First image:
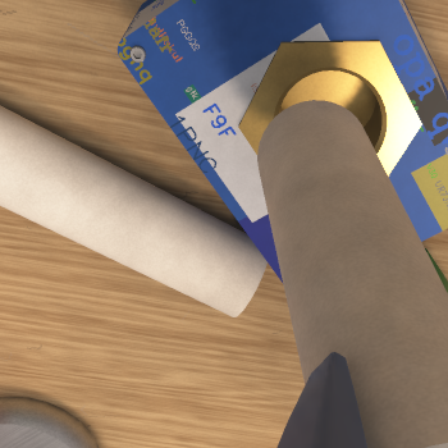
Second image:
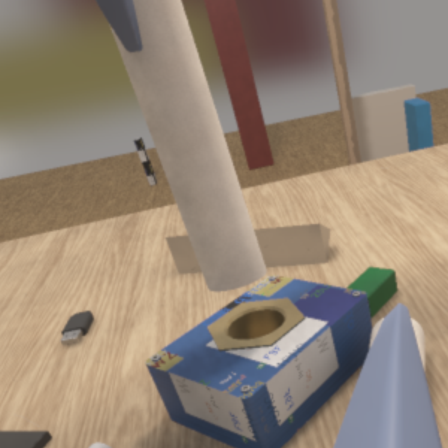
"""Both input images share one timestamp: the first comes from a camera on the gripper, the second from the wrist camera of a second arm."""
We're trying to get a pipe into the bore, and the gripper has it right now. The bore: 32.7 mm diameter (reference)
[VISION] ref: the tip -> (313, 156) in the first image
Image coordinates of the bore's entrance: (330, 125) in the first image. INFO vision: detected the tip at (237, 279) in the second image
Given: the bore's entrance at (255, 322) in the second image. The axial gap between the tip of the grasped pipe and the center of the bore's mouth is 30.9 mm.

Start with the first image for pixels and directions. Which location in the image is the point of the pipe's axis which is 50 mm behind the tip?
(343, 242)
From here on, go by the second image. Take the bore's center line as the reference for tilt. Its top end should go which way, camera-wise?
Toward the camera.
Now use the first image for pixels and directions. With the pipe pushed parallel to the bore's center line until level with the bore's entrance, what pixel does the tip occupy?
(313, 115)
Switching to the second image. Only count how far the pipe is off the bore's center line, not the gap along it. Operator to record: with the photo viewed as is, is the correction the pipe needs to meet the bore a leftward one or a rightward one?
Rightward
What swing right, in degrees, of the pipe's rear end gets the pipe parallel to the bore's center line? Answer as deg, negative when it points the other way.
2
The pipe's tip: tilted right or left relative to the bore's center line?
right
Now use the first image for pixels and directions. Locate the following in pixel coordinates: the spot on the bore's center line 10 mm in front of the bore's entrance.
(330, 138)
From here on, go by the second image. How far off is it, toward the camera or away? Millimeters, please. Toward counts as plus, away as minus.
+5.8 mm
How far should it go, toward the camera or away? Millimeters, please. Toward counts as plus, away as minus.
-5.8 mm
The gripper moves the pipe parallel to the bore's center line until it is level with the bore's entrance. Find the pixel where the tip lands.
(252, 328)
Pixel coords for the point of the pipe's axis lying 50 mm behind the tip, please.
(205, 185)
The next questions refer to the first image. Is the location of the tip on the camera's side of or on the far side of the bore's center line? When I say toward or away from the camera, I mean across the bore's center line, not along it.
camera's side
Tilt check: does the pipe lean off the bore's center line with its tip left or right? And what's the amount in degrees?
left, 8 degrees
